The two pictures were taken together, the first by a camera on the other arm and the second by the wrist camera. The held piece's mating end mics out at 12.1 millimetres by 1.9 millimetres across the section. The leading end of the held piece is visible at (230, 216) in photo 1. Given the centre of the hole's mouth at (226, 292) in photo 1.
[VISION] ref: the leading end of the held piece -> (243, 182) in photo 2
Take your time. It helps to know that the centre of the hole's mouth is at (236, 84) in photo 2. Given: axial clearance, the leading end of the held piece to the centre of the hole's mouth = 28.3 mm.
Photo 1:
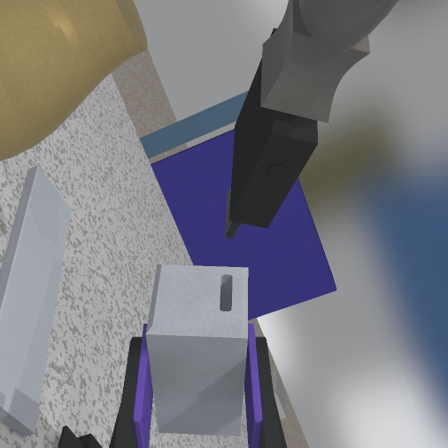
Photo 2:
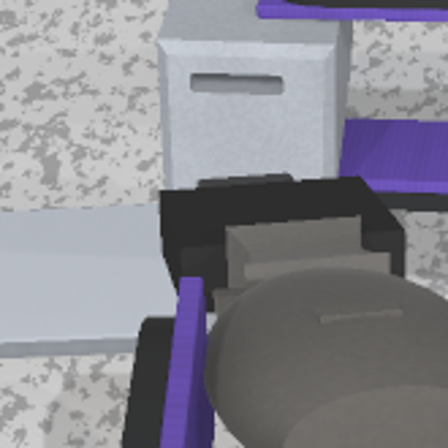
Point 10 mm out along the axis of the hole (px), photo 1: (227, 264)
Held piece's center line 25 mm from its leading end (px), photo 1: (267, 138)
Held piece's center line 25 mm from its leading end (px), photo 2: (275, 238)
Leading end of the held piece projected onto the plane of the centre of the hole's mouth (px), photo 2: (264, 83)
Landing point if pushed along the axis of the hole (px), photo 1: (226, 303)
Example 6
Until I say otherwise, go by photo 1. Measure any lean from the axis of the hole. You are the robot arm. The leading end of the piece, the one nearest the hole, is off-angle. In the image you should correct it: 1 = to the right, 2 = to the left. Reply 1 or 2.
1
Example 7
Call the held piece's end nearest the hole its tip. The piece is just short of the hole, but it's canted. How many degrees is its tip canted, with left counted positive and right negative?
+15°
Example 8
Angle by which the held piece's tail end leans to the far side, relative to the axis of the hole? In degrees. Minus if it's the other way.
-15
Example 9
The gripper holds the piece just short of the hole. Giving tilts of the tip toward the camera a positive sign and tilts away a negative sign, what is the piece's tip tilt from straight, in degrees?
-15°
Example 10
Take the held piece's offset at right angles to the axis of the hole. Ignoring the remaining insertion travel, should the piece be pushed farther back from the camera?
Yes.
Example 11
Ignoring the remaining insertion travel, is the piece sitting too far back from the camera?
No.
